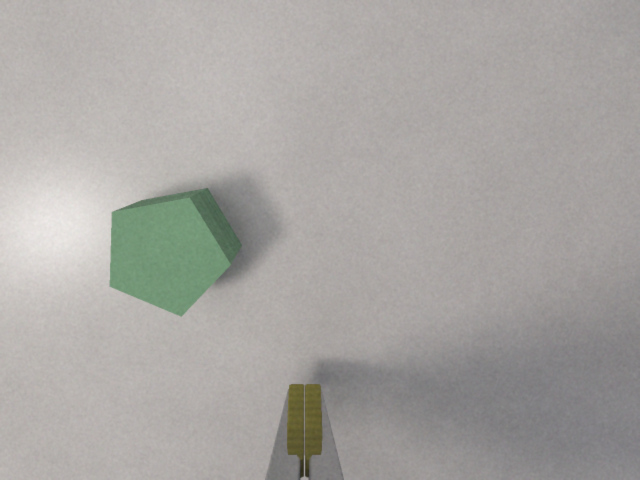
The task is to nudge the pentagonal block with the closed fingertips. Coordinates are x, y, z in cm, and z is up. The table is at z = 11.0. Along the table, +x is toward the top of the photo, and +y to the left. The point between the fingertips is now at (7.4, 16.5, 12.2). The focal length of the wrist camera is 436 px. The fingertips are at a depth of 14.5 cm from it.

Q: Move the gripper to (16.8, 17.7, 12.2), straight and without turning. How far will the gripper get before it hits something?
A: All the way

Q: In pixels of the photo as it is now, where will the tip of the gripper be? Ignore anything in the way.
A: (258, 98)

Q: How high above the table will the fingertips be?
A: 1.2 cm
